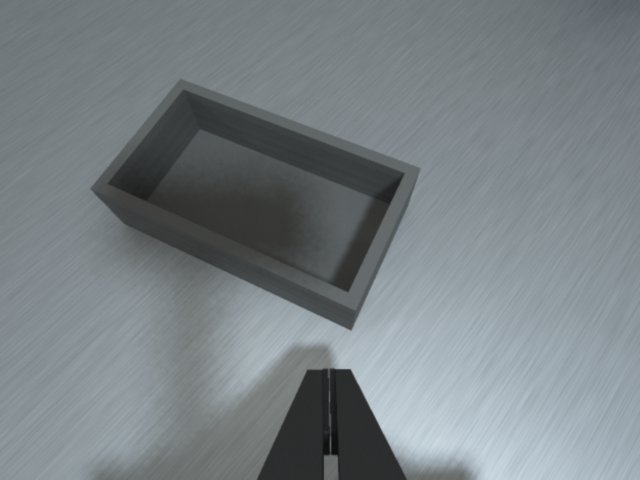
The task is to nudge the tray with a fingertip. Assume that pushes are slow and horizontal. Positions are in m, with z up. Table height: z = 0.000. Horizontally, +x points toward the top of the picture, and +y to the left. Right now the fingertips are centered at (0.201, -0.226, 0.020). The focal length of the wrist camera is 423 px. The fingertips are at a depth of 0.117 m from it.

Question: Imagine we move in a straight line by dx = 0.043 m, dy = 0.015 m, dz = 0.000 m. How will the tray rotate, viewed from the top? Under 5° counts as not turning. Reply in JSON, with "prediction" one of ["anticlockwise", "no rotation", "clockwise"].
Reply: {"prediction": "anticlockwise"}
